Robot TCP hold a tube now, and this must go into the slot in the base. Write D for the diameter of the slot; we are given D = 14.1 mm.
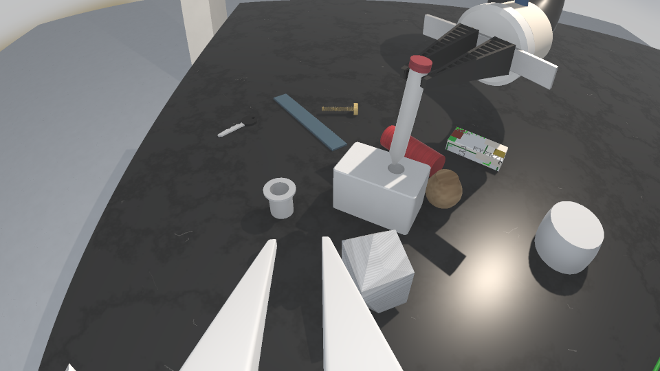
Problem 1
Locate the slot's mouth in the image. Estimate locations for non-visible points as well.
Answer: [396, 168]
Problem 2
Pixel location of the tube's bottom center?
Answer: [394, 163]
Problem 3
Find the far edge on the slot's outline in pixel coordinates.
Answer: [396, 163]
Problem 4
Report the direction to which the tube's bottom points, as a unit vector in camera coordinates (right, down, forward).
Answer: [-0.09, 0.69, 0.72]
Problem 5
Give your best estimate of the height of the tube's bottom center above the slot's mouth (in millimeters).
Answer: 6.3 mm
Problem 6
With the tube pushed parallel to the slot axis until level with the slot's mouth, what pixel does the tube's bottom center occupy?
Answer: [393, 169]
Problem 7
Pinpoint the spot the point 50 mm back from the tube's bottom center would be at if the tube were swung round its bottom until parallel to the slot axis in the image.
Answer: [401, 110]
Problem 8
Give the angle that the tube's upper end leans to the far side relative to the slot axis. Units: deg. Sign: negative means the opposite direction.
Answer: -2
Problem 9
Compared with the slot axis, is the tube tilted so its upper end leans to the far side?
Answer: No
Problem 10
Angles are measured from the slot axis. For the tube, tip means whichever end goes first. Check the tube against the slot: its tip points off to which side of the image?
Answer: Left
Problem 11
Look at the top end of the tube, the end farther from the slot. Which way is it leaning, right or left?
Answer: Right
